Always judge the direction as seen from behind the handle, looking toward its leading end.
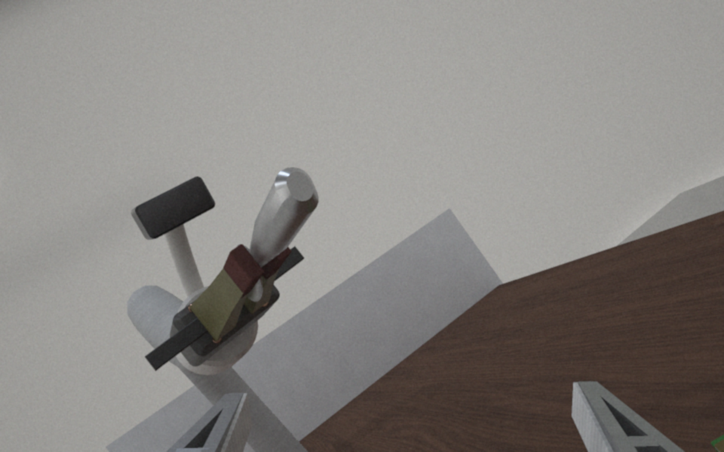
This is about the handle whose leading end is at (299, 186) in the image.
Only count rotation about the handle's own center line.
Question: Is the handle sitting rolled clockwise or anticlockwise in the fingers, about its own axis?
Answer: anticlockwise
